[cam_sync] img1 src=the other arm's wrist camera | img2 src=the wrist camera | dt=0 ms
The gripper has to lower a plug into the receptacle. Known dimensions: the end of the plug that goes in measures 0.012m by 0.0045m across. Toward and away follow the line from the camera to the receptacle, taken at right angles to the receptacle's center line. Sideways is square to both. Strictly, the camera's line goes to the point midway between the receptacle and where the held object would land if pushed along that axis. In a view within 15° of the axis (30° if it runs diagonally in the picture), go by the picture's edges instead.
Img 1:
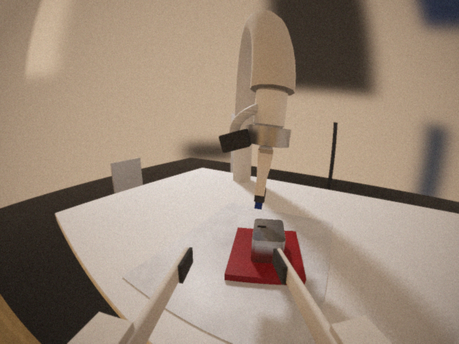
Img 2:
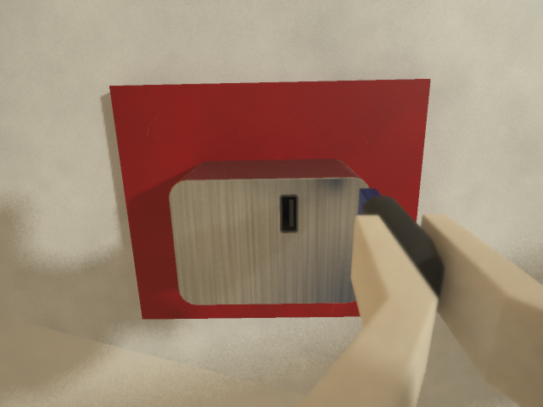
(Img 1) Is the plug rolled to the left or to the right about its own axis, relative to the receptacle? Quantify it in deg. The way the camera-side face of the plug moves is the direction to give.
0°

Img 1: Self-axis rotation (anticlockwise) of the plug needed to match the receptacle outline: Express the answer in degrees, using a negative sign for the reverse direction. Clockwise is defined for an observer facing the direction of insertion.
0

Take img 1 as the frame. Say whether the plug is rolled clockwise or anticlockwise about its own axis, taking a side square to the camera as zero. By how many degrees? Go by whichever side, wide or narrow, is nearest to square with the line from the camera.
Hard to tell from this view: somewhere between 11° clockwise and 50° anticlockwise. A closer look or another angle would help.

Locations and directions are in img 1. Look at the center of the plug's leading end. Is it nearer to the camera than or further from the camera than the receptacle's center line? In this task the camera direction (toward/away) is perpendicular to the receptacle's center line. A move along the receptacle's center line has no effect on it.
further

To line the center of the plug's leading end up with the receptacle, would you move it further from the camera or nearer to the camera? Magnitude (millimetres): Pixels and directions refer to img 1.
nearer, 20.6 mm

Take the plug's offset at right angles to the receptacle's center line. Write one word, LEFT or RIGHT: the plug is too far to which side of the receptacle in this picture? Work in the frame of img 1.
LEFT

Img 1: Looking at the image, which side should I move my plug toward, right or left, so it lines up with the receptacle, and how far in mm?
Right, 8.1 mm

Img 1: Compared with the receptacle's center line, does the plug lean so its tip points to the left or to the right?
left
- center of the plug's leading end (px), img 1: (257, 208)
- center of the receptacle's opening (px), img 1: (261, 226)
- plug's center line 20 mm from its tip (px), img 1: (259, 197)
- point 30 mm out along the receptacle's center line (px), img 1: (263, 209)
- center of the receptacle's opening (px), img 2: (289, 213)
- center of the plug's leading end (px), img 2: (365, 208)
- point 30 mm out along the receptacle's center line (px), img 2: (293, 249)
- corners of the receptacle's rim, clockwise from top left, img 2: (281, 196), (295, 196), (296, 230), (282, 230)
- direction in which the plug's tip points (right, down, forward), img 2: [0.00, -0.36, 0.93]
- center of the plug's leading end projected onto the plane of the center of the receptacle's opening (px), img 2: (350, 189)
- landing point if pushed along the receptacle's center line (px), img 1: (257, 220)
